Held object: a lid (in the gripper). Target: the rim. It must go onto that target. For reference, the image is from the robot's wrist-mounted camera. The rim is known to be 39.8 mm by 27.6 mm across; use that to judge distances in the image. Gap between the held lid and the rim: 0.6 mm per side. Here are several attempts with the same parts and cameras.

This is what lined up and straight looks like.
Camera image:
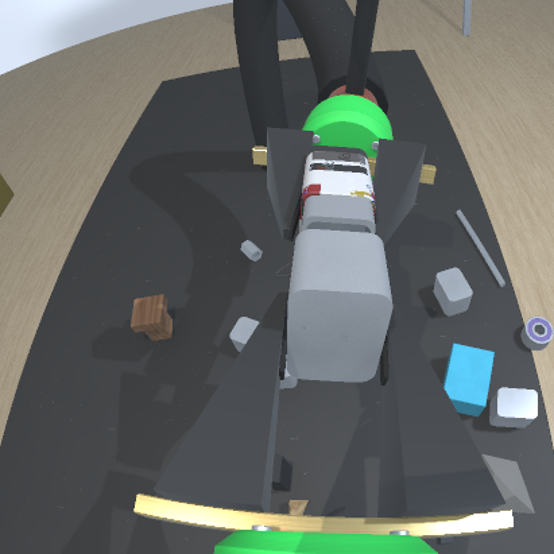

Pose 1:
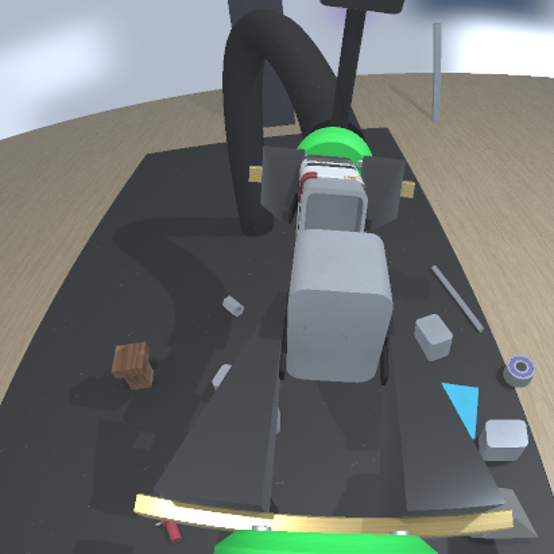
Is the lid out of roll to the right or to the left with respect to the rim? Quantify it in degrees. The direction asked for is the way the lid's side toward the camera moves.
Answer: Left, 1 degree

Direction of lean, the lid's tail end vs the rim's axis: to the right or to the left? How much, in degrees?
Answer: Left, 5 degrees

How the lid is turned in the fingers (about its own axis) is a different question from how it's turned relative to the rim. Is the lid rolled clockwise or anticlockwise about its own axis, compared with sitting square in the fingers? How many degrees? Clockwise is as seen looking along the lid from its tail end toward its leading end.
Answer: 0 degrees
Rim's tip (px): [332, 233]

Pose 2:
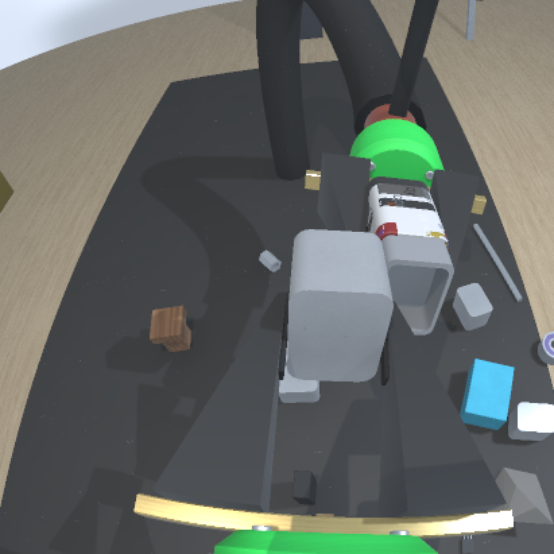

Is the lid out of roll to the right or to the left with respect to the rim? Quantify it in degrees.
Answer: Left, 1 degree

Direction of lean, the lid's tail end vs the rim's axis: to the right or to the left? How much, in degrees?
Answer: Right, 1 degree

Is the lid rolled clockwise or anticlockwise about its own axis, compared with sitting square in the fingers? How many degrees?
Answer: 0 degrees
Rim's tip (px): [410, 300]

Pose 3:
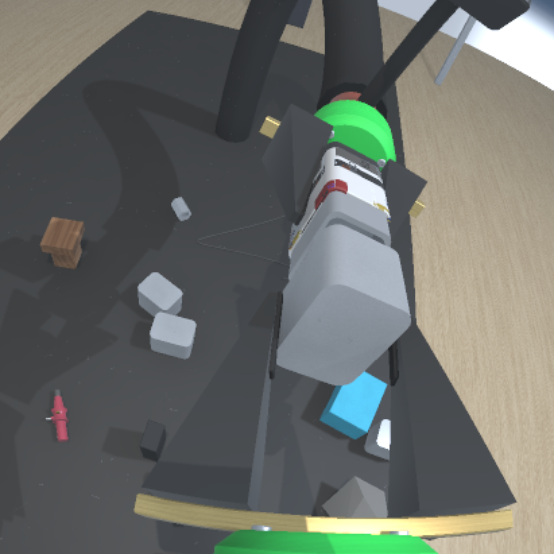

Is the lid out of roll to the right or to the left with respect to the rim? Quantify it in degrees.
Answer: 0 degrees

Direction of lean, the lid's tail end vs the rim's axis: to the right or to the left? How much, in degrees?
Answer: 0 degrees

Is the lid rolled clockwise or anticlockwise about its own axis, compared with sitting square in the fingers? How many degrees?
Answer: Clockwise, 25 degrees
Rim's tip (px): [338, 260]

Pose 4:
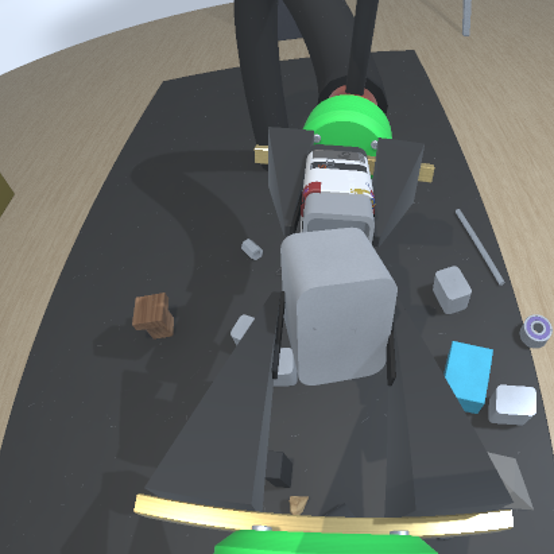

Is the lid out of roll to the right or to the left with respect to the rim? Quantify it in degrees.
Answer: Left, 3 degrees

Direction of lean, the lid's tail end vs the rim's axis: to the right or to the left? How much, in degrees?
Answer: Right, 14 degrees

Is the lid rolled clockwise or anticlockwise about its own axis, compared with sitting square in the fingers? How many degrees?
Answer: Anticlockwise, 3 degrees
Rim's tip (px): [335, 256]

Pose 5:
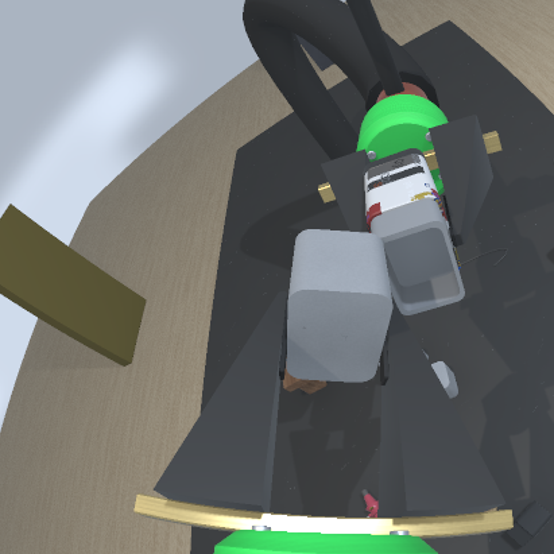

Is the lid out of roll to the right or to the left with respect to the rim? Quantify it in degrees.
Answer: Right, 28 degrees

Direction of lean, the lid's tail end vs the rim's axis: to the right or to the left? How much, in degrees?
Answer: Right, 2 degrees

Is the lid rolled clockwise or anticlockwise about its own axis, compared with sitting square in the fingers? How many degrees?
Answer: 0 degrees
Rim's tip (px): [421, 272]
